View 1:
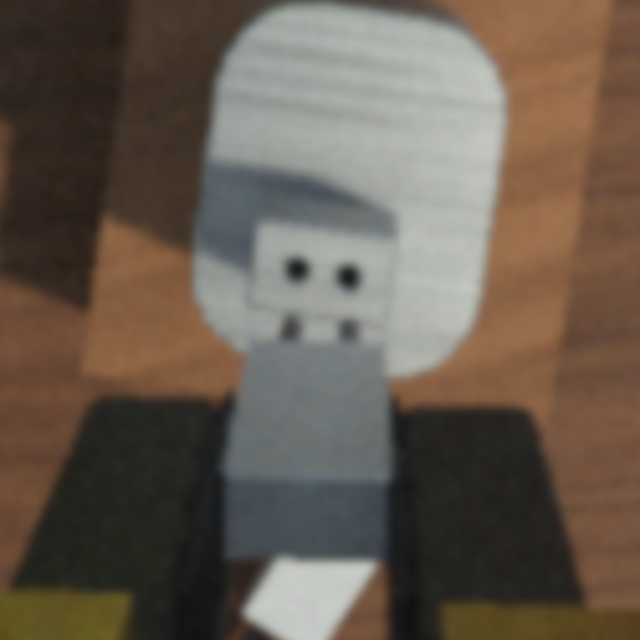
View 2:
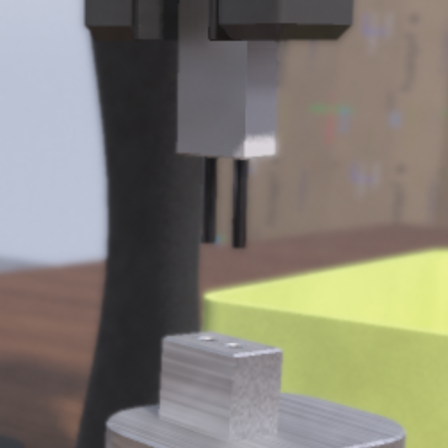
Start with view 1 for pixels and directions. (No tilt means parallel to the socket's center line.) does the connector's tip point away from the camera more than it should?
no
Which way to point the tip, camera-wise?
Away from the camera.
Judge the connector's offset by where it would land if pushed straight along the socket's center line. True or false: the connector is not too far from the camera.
False
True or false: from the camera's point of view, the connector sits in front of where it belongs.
False
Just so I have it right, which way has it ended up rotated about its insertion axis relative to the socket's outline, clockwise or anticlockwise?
Anticlockwise
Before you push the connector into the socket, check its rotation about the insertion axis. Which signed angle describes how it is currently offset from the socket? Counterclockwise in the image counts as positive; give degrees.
+7.1°
